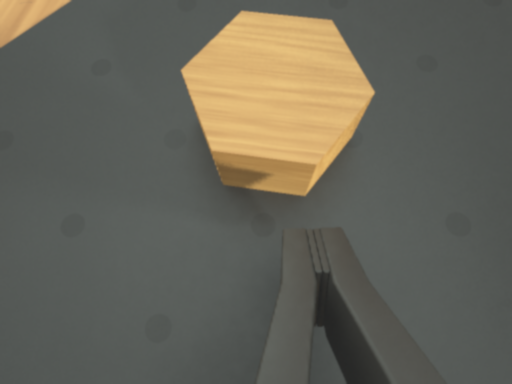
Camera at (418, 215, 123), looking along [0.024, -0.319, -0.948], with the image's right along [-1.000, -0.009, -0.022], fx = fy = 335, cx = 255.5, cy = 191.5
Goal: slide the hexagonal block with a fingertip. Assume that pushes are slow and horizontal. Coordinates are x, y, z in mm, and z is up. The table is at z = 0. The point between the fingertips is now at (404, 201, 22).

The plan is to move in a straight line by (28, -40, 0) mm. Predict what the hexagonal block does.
It slides, and turns clockwise by about 20° (seen from above).

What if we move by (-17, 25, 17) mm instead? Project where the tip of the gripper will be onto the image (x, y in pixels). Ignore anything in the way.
(401, 356)
